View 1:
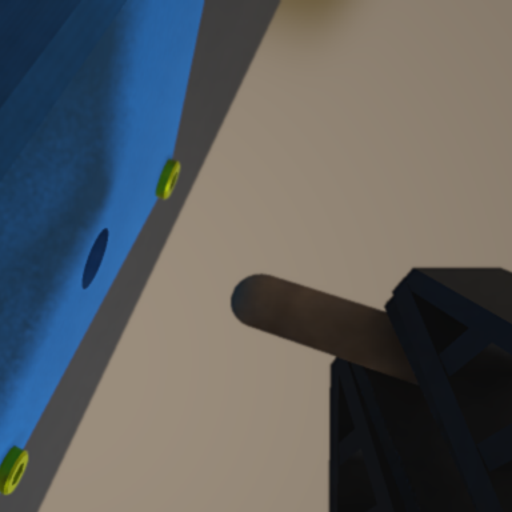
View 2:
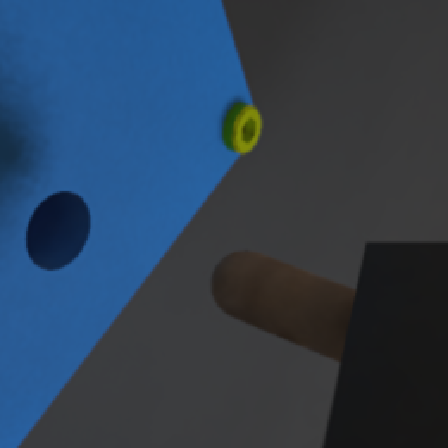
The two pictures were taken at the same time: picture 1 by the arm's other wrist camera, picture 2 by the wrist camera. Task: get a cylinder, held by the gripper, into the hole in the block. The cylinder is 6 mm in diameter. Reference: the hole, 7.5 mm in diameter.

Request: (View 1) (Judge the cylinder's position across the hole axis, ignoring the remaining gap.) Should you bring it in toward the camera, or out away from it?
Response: In toward the camera
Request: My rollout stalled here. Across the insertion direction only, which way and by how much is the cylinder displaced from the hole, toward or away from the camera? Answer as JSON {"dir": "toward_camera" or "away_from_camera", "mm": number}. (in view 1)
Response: {"dir": "away_from_camera", "mm": 2}
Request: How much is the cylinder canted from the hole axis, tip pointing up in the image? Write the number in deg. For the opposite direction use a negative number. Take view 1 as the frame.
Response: -1
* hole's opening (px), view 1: (95, 259)
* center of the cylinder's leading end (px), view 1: (232, 292)
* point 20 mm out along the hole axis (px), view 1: (265, 321)
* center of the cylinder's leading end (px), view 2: (218, 274)
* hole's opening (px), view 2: (59, 231)
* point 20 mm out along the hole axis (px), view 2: (243, 312)
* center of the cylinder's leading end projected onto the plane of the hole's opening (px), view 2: (78, 214)
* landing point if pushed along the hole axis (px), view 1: (103, 246)
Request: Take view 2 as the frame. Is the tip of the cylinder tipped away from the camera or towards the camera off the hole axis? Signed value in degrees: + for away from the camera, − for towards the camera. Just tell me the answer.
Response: 1
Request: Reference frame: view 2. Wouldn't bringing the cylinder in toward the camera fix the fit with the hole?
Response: Yes
